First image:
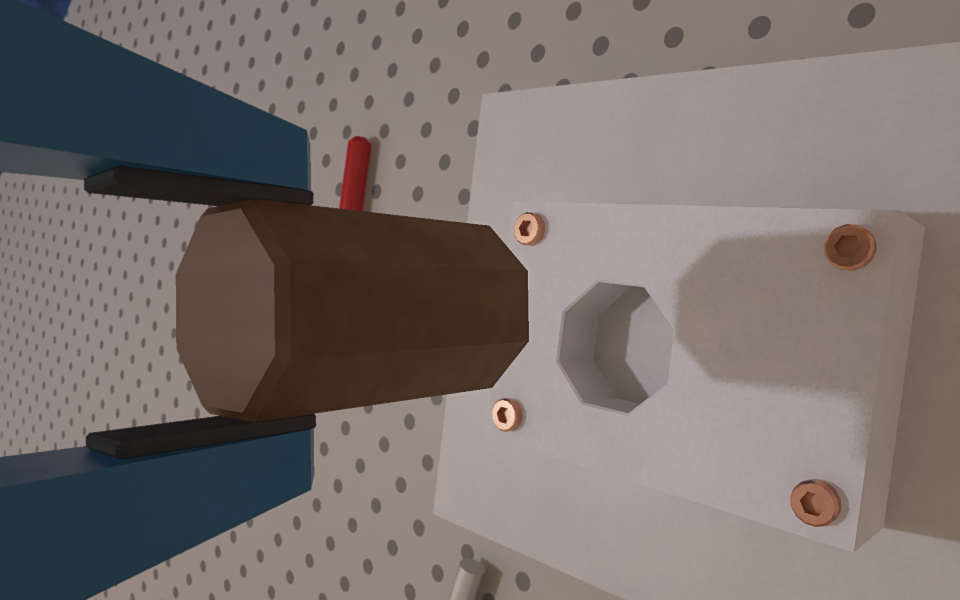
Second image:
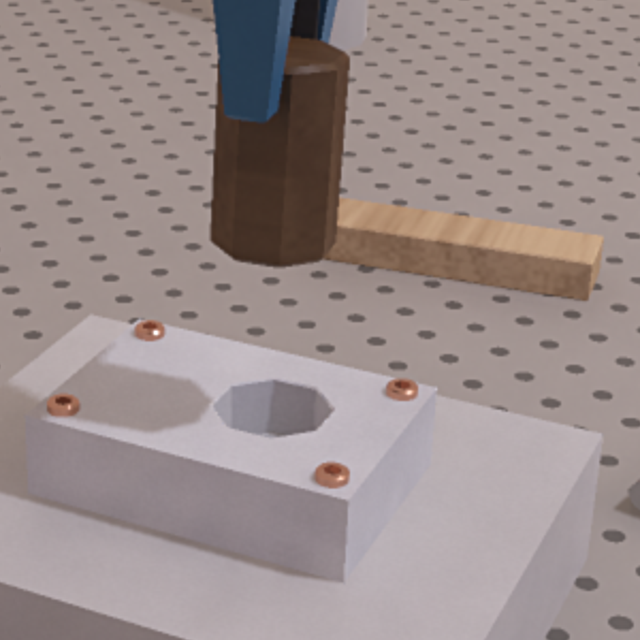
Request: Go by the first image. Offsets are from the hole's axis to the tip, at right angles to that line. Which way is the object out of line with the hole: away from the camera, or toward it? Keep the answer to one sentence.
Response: It is out of line away from the camera.

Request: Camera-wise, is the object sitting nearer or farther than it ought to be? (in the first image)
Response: farther

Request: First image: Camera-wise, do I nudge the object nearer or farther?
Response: nearer

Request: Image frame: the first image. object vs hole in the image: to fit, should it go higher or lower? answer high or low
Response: low

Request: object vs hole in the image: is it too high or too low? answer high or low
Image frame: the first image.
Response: high

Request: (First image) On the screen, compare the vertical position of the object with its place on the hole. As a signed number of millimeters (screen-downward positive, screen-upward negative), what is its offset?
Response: -5.4 mm

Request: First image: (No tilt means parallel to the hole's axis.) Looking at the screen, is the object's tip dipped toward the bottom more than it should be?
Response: No
